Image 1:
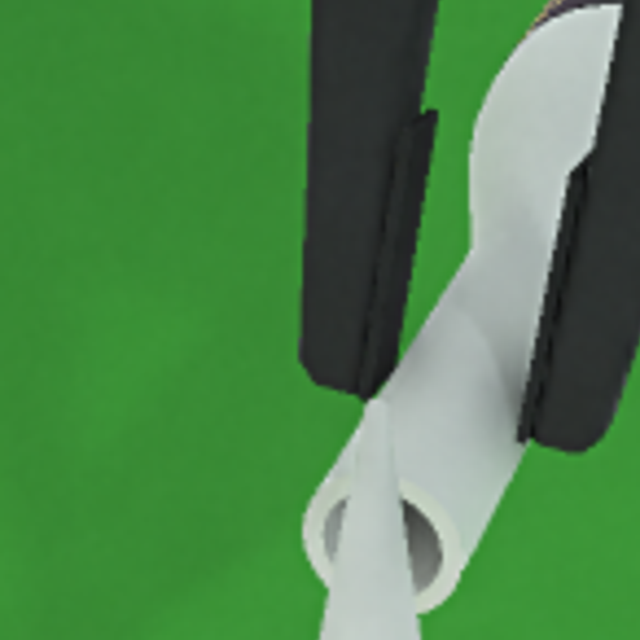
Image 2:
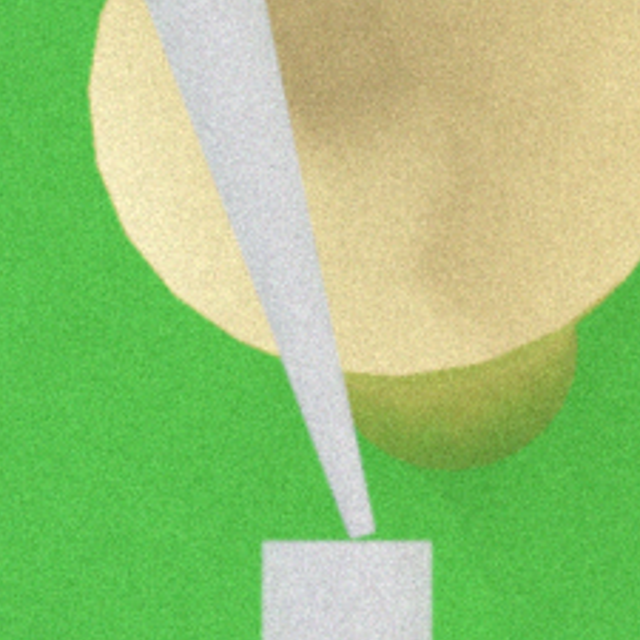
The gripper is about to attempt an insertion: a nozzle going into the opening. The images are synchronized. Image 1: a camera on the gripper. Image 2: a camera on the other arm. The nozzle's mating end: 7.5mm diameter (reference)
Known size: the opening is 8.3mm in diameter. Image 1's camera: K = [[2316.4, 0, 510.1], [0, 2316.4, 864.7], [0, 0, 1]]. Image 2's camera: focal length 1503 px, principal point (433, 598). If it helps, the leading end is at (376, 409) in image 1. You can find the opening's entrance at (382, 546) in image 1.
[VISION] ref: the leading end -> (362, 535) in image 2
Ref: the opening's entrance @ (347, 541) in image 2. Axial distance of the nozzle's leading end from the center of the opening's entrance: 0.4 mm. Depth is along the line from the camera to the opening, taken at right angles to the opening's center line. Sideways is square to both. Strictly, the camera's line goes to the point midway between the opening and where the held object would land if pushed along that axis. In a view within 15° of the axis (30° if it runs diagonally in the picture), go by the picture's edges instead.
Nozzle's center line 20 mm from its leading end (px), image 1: (371, 586)
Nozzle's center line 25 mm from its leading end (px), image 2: (241, 122)
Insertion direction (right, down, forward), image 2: [0.00, 1.00, 0.04]
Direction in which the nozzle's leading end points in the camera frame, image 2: [0.28, 0.96, 0.05]
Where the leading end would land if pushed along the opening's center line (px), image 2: (362, 541)
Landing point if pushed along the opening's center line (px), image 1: (378, 406)
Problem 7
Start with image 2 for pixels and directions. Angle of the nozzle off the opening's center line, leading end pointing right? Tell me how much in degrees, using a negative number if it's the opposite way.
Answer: 16
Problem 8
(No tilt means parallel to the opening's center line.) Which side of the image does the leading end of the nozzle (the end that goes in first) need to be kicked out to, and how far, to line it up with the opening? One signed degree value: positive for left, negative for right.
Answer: 16°
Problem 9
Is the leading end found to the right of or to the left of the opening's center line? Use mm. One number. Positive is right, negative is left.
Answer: 1
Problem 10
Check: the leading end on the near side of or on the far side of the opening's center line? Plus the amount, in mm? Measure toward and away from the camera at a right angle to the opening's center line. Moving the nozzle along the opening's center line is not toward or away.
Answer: Near side, 10 mm
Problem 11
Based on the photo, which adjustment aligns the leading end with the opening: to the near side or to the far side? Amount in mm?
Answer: Far side, 10 mm
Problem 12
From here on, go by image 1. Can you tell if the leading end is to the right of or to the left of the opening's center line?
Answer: Left
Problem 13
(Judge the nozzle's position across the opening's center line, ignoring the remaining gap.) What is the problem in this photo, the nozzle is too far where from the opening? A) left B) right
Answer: A
